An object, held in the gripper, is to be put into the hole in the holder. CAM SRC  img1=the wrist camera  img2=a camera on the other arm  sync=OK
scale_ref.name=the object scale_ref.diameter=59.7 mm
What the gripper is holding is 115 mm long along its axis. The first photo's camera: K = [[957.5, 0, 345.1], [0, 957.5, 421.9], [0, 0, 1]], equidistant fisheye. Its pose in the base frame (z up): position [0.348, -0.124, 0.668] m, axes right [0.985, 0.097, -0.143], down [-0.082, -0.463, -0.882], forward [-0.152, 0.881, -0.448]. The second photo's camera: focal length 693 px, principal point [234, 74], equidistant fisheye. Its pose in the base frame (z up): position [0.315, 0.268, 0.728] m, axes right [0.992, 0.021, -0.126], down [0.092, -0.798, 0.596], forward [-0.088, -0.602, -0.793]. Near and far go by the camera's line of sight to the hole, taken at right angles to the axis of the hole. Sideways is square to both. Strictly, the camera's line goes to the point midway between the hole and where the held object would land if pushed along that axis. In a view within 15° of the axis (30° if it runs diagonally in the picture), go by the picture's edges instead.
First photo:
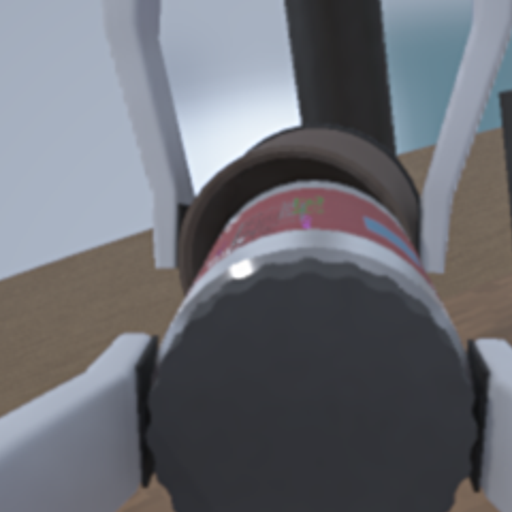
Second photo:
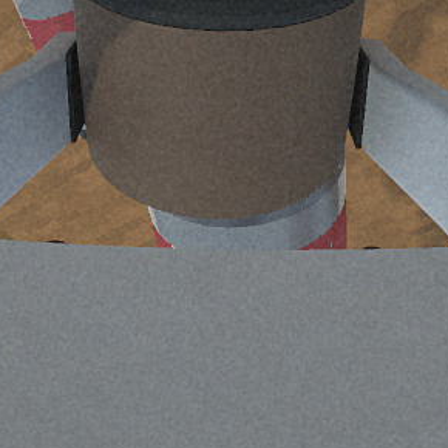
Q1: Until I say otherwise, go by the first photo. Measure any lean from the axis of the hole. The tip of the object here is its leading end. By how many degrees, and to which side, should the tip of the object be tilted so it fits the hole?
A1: 5.8° to the right
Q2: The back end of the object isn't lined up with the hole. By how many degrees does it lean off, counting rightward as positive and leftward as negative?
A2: +5.8°
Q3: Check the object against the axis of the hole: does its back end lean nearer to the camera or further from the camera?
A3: Nearer
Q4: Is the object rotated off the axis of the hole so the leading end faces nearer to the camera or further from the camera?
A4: Further
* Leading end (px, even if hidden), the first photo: [313, 285]
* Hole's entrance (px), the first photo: [294, 264]
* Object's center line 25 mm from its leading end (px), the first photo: [313, 306]
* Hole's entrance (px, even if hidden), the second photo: [216, 129]
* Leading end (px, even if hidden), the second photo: [241, 151]
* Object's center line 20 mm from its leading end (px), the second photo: [247, 203]
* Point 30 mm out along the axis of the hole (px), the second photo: [214, 208]
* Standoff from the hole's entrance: 10 mm
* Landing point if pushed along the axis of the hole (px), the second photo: [242, 122]
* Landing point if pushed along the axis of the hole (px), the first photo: [318, 276]
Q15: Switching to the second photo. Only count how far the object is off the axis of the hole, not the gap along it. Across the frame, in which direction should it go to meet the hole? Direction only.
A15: left
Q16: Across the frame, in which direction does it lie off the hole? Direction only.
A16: right
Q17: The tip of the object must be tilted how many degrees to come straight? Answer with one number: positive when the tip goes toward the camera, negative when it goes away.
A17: +1.6°
